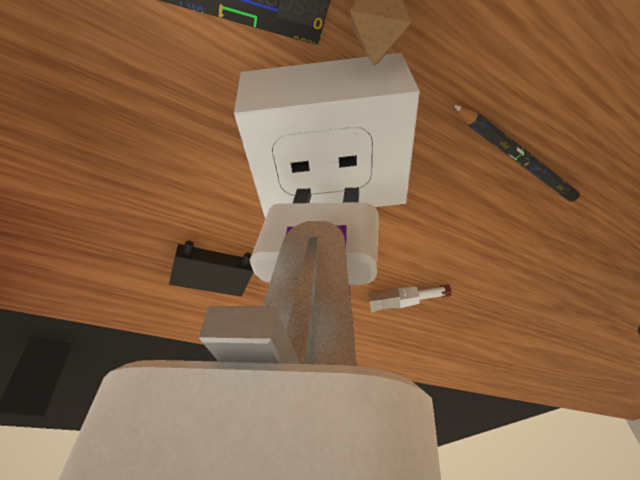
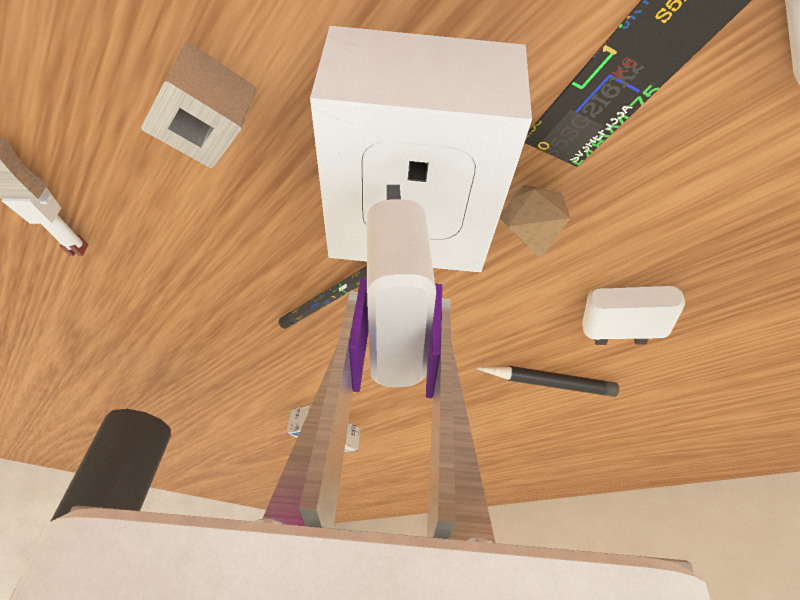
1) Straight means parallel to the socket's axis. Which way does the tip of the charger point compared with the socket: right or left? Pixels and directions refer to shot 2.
Left
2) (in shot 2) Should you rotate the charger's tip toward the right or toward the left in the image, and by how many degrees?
Toward the right, 7°
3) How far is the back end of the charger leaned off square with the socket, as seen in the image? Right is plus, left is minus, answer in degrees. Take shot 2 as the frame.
7°
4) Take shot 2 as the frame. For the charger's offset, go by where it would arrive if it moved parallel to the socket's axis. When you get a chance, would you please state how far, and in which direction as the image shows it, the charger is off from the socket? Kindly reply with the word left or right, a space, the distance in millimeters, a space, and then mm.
left 6.6 mm
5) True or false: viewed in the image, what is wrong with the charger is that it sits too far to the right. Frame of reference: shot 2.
False
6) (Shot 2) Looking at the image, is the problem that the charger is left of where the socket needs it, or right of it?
It's left of it.
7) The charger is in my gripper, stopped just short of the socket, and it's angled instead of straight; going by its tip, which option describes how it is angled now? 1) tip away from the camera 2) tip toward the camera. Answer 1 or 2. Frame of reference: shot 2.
1
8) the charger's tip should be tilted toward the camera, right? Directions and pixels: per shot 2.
yes
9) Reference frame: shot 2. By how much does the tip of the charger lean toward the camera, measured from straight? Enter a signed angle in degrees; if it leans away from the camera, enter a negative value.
-11°
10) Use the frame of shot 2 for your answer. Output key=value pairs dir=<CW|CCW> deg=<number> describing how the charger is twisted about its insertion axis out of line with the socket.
dir=CCW deg=2
